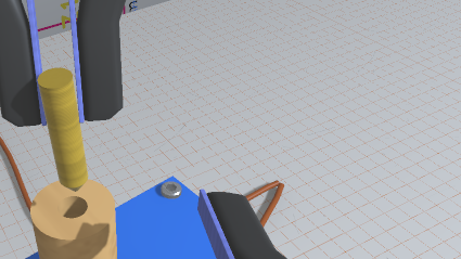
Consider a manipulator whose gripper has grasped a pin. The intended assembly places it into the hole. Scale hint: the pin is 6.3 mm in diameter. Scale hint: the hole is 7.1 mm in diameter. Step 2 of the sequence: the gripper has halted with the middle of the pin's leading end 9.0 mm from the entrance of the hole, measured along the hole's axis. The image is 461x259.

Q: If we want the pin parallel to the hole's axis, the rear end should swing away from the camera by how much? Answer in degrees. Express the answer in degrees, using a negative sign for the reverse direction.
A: 2
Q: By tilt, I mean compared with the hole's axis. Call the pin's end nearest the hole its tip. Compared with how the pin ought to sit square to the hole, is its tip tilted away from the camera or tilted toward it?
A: Away from the camera
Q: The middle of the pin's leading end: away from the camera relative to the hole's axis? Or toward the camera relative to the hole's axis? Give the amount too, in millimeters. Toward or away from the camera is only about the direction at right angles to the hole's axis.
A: toward, 3.4 mm
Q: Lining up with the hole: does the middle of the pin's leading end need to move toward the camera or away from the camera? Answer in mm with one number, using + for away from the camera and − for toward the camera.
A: 3.4
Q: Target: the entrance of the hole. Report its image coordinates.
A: (72, 206)
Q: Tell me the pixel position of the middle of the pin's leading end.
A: (75, 189)
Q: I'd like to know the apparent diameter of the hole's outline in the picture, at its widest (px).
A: 30 px
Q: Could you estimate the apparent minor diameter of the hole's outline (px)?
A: 22 px
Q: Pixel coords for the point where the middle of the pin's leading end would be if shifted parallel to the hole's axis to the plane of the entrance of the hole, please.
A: (78, 216)
